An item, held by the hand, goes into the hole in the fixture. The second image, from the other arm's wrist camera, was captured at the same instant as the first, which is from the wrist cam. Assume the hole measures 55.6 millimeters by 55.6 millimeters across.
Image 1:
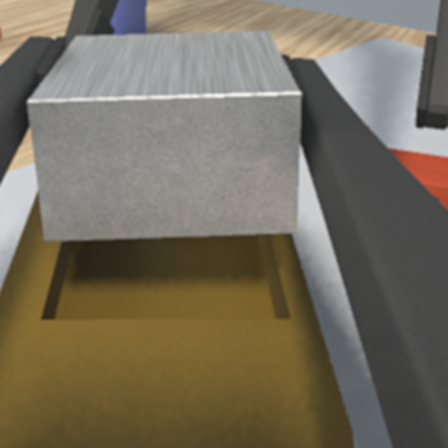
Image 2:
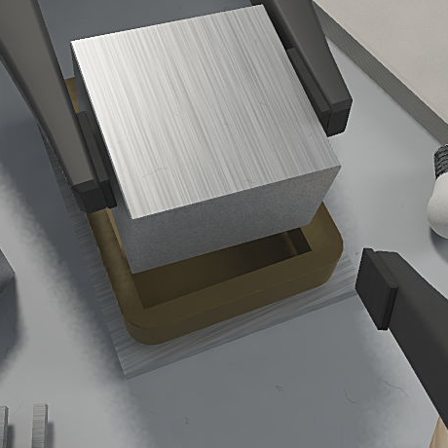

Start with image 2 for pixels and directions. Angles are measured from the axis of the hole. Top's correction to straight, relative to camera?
2° away from the camera.
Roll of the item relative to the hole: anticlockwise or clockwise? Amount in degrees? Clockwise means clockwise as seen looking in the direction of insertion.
2° clockwise
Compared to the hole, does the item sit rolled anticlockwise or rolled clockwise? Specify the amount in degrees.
2° clockwise
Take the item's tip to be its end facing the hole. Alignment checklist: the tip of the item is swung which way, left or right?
left
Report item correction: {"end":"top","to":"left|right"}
{"end":"top","to":"left"}
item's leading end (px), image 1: [174, 180]
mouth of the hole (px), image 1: [167, 243]
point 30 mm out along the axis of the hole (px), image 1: [170, 142]
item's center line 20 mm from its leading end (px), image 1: [171, 105]
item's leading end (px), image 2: [192, 170]
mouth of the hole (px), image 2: [197, 206]
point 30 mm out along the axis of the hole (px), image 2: [198, 150]
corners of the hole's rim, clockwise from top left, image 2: [88, 164], [243, 116], [312, 250], [143, 309]
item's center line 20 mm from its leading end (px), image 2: [199, 129]
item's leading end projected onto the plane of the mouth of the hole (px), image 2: [192, 205]
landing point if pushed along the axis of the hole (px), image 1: [172, 245]
